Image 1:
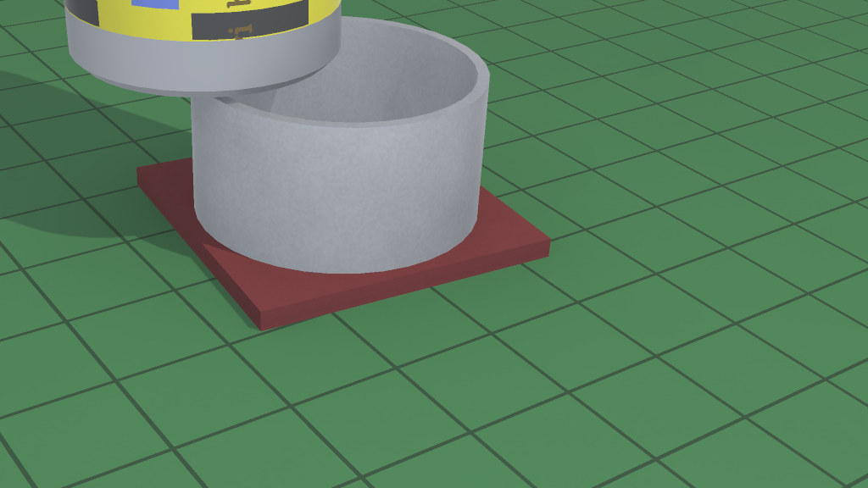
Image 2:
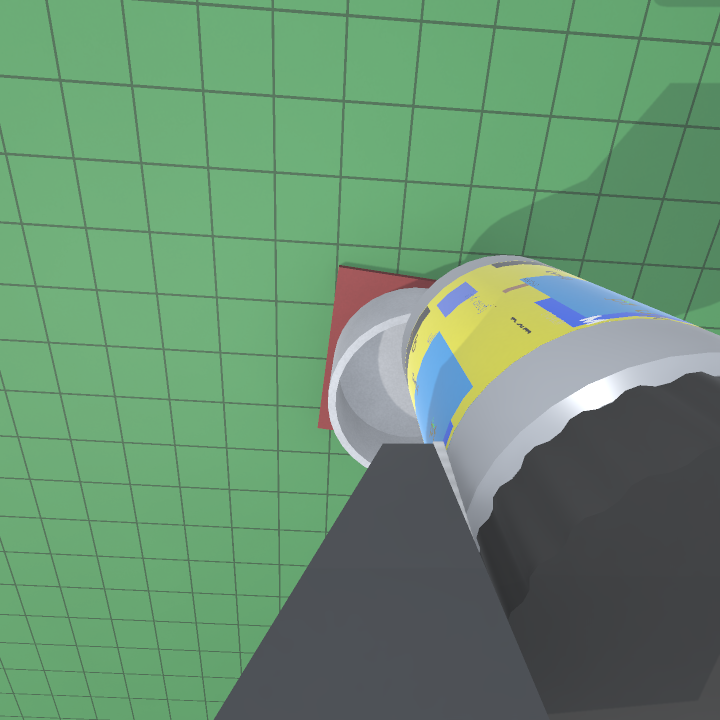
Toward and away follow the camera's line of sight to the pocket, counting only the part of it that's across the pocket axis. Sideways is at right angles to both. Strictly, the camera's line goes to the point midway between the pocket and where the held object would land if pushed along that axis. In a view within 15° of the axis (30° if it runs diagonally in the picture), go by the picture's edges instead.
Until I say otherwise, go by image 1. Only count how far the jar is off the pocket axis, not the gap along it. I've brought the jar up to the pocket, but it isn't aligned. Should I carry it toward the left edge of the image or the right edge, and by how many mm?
The right edge, 27.0 mm
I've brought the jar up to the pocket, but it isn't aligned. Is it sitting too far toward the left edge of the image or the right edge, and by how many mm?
The left edge, 27.0 mm
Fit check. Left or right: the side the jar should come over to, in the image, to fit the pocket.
Right
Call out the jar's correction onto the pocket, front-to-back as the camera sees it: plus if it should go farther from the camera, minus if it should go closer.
-4.9 mm
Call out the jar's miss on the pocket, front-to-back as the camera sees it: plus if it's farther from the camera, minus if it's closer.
+4.9 mm
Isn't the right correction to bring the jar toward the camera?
Yes
